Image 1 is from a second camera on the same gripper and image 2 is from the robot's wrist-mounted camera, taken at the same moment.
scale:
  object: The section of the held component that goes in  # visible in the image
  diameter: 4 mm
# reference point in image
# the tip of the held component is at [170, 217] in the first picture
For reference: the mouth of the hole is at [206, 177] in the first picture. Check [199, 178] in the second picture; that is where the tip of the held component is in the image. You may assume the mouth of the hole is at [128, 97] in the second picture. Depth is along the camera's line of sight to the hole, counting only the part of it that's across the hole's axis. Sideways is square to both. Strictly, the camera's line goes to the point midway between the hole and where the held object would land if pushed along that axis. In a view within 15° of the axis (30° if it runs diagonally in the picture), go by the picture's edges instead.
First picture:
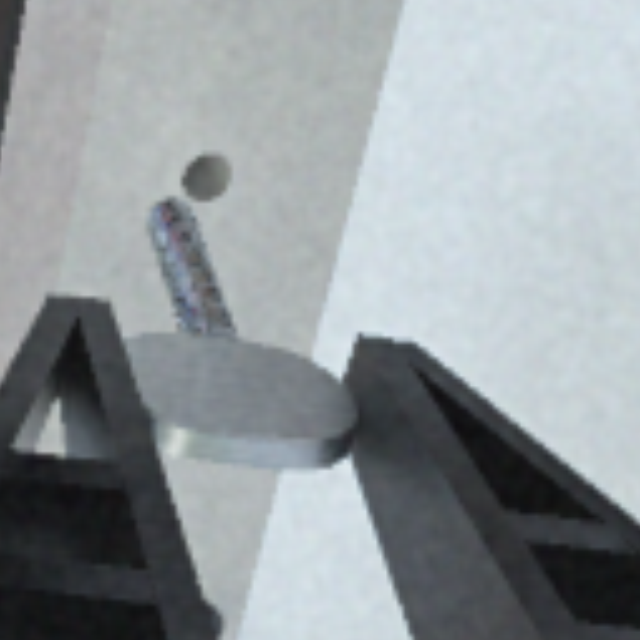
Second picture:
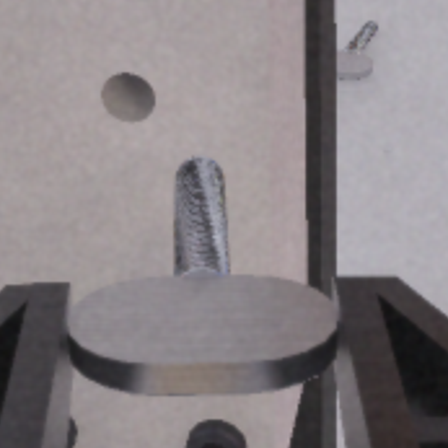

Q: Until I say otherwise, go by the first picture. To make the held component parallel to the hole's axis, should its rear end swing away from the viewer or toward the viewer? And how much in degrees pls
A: 5 degrees away
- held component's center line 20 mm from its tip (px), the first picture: [213, 349]
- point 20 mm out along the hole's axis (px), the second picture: [69, 216]
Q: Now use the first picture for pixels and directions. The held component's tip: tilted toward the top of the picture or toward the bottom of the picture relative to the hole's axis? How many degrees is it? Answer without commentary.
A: 12 degrees up
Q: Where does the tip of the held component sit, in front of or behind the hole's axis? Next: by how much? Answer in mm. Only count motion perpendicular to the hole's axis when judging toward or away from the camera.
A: 7 mm in front
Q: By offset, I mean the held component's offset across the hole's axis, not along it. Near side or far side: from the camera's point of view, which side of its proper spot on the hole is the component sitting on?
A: Near side
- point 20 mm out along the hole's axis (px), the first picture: [305, 269]
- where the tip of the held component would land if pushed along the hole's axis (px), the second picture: [225, 109]
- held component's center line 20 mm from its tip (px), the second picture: [202, 291]
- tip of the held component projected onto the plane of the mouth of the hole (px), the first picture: [120, 166]
